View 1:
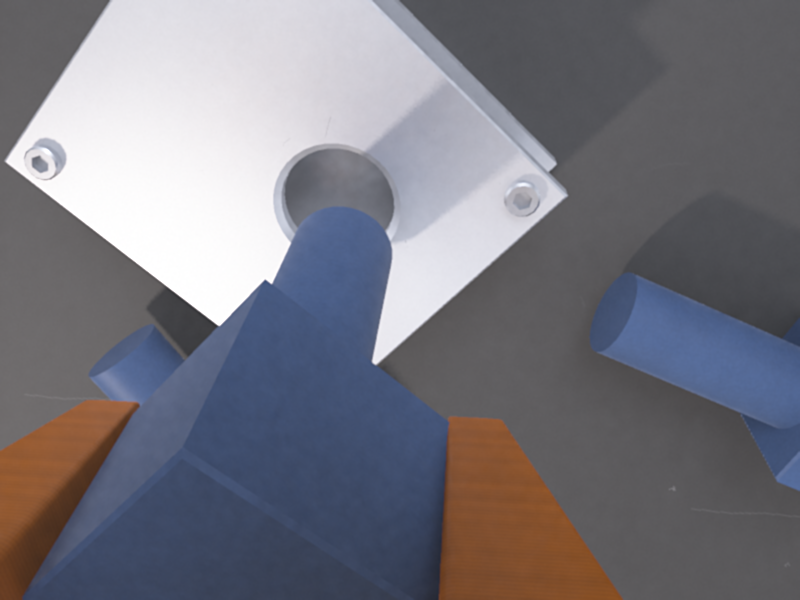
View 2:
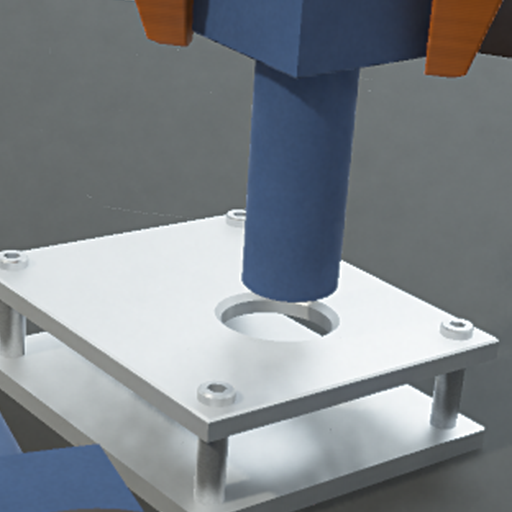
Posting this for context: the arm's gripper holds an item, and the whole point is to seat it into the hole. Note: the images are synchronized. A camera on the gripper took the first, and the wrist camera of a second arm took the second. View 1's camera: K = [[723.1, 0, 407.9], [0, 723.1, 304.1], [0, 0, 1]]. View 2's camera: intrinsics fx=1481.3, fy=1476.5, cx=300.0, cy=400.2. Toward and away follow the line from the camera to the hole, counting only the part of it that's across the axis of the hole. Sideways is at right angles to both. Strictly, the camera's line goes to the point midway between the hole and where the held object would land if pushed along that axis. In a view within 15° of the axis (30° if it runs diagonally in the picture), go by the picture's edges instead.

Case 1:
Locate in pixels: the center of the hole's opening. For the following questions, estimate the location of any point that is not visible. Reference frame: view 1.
[336, 206]
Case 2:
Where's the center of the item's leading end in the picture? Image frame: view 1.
[342, 252]
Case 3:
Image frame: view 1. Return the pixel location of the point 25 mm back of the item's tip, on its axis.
[314, 337]
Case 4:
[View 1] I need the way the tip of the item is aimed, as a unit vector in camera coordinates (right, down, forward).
[0.08, -0.53, 0.85]
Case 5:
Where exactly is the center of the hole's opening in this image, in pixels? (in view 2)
[277, 315]
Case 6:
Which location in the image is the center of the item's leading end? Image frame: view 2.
[289, 281]
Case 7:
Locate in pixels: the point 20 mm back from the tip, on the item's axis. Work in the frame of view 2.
[298, 172]
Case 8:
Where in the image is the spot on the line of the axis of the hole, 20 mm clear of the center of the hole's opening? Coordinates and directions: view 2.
[286, 208]
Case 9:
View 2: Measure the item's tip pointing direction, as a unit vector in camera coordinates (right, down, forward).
[-0.08, 0.87, 0.49]
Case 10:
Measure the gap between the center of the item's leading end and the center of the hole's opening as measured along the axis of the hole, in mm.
8.7
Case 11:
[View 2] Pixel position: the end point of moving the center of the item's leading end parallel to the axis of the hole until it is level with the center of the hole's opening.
[285, 327]
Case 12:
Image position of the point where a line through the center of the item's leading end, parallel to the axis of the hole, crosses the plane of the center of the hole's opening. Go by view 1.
[350, 232]
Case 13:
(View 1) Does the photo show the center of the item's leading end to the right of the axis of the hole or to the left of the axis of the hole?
right
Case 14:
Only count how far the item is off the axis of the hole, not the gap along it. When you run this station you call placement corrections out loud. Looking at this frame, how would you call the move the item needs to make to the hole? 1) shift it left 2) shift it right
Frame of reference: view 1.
1
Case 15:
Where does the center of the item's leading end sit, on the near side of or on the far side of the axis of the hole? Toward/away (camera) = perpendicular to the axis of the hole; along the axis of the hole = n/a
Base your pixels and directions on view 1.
far side
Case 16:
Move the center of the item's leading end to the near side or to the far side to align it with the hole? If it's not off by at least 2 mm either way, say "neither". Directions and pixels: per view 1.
near side
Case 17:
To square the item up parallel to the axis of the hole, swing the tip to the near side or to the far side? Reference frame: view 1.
far side
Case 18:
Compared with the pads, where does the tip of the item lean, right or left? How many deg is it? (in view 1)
0.0°
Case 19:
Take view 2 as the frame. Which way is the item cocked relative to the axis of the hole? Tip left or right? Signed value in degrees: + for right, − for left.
0.6
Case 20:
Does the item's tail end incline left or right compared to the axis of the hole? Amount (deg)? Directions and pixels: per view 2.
0.6° left
